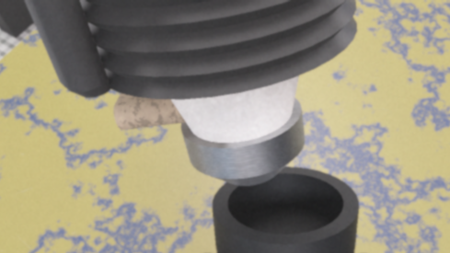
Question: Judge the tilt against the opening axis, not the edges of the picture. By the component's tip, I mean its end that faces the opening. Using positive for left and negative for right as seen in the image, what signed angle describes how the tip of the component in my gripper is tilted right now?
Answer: -7°
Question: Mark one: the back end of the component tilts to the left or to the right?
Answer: left
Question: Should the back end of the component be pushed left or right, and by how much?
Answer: Right, 7°
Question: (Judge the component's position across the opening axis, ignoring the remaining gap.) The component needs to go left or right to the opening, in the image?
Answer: Right
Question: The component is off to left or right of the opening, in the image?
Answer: Left
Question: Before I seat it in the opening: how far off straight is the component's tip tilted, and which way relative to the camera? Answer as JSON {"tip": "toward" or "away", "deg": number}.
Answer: {"tip": "away", "deg": 5}
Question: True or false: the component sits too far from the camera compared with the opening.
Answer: True
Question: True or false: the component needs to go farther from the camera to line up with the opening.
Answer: False
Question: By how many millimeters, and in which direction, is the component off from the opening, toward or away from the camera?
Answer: 3.1 mm away from the camera
